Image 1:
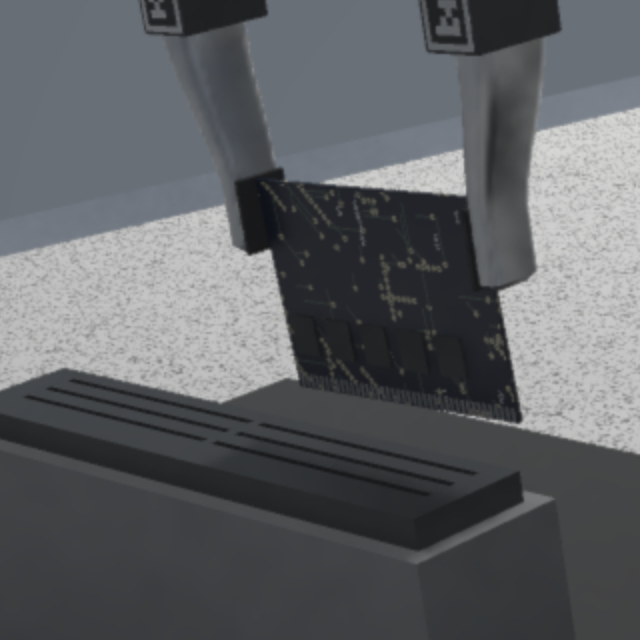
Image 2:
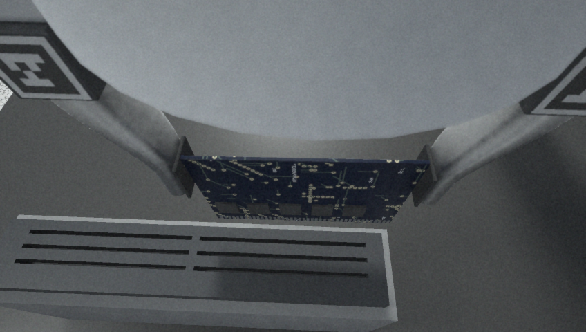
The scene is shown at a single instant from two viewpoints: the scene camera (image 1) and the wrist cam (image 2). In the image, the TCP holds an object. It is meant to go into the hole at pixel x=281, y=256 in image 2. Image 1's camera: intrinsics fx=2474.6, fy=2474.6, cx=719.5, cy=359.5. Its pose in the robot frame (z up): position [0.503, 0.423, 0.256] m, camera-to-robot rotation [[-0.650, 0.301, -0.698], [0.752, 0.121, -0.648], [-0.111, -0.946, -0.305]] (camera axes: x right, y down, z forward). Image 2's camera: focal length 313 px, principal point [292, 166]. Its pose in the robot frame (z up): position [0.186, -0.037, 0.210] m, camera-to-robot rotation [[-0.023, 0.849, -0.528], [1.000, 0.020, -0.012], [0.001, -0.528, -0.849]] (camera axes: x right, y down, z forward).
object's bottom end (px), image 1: [406, 403]
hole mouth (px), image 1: [340, 457]
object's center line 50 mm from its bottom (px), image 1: [367, 211]
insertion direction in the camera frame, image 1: [0.11, 0.95, 0.30]
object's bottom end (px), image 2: [303, 219]
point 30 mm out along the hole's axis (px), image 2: [279, 235]
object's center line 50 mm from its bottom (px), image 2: [302, 168]
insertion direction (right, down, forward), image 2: [0.00, 0.53, 0.85]
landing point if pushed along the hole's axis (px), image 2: [302, 227]
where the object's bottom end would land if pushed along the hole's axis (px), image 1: [413, 443]
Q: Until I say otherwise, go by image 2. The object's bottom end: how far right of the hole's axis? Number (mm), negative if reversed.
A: 10.6
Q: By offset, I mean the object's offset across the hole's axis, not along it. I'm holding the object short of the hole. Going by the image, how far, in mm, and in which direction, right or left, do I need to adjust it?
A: 10.6 mm, left
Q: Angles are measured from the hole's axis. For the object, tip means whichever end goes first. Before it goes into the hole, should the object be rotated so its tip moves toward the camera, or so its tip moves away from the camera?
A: It should be rotated so its tip moves toward the camera.
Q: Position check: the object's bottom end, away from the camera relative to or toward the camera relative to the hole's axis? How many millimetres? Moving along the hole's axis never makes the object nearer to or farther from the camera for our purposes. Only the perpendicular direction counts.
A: away, 15.1 mm
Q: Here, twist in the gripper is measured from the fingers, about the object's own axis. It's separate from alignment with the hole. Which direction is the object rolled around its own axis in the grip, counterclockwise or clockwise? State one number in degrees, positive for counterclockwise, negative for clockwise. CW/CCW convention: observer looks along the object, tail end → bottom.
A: 0
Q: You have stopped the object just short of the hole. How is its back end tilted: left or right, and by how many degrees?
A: Left, 2°
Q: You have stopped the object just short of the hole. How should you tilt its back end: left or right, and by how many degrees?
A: Right, 2°
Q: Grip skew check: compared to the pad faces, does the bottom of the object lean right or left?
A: right
